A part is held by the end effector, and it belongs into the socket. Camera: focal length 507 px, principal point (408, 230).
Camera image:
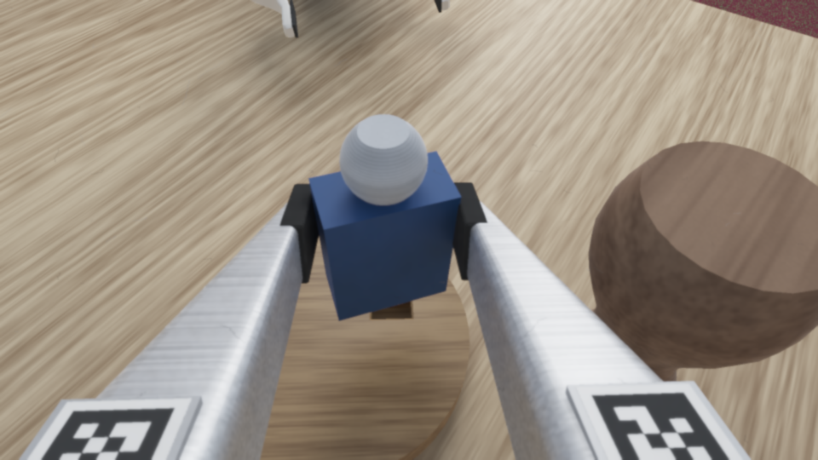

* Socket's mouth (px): (391, 306)
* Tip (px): (385, 299)
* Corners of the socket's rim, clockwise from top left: (371, 295), (410, 294), (412, 317), (371, 318)
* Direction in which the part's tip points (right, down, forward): [-0.03, 0.62, 0.78]
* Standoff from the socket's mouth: 1.77 cm
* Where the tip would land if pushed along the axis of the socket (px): (386, 325)

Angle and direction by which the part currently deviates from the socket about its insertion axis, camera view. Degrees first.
16° counterclockwise

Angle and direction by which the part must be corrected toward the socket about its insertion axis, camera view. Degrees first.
16° clockwise

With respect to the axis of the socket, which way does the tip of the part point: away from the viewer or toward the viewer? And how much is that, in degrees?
0°

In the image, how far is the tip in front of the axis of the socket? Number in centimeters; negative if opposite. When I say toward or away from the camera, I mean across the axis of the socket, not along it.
0.76

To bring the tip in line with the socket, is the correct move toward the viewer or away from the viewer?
Away

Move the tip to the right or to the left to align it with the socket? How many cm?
Right, 0.19 cm

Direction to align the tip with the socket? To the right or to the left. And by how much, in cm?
Right, 0.19 cm

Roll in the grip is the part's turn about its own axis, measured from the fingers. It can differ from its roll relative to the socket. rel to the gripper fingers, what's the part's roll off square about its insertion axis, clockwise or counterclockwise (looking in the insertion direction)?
counterclockwise

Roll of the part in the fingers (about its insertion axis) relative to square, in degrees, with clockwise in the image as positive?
-16°
